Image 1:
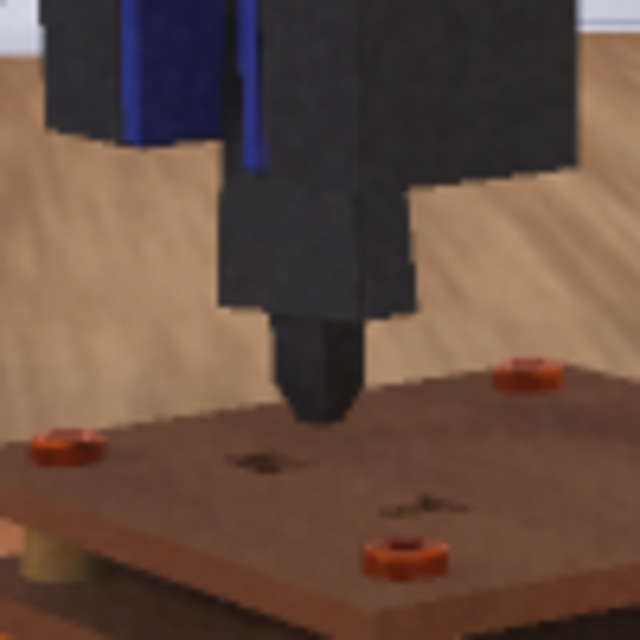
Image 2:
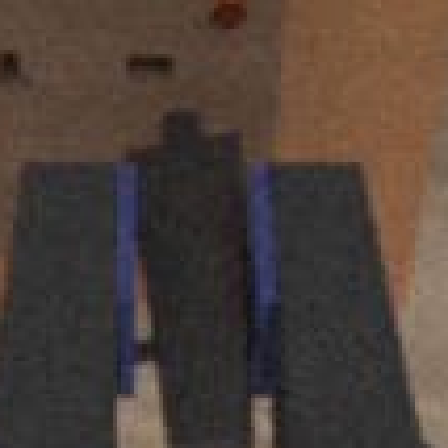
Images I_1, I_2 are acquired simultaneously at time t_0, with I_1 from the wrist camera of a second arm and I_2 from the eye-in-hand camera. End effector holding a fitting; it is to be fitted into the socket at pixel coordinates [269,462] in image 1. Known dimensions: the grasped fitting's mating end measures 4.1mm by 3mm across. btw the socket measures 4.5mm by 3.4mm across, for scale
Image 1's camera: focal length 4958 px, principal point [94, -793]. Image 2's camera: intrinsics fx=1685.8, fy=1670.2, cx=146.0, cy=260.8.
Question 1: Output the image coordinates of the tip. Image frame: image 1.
[320, 422]

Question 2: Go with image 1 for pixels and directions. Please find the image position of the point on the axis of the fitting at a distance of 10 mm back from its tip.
[313, 231]

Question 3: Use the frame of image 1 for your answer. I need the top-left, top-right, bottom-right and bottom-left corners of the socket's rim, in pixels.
[218, 460], [273, 451], [319, 465], [265, 474]

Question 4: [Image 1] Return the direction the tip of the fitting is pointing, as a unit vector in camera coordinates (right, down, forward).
[0.03, 0.99, -0.10]

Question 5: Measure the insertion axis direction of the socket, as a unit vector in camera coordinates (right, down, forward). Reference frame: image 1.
[0.03, 1.00, -0.04]

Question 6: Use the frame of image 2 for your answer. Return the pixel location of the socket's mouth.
[148, 68]

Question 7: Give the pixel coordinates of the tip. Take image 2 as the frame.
[181, 114]

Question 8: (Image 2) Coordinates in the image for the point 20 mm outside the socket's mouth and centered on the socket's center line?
[148, 211]

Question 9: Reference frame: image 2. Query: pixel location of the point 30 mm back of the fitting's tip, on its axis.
[202, 345]

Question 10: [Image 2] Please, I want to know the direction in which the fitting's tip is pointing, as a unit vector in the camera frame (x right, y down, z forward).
[-0.05, -0.75, 0.66]

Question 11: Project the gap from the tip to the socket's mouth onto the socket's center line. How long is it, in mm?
0.9 mm

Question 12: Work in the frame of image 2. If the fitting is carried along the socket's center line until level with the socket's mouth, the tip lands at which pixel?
[181, 109]

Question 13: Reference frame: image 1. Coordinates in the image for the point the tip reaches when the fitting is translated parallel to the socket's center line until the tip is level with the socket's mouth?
[321, 438]

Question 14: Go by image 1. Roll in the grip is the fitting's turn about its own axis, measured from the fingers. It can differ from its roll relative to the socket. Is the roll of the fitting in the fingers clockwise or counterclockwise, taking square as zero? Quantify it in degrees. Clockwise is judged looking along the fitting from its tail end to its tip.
Counterclockwise, 11°

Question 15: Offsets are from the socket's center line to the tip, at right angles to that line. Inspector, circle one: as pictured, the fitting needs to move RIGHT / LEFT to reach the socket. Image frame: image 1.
Left

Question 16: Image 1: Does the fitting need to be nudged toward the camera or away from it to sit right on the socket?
Toward it

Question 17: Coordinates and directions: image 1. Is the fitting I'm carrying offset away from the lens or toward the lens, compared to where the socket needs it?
It's offset away from the lens.

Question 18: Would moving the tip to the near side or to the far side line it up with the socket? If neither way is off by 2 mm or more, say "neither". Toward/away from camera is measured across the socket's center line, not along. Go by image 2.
Near side

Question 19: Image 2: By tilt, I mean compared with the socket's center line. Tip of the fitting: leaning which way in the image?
Left
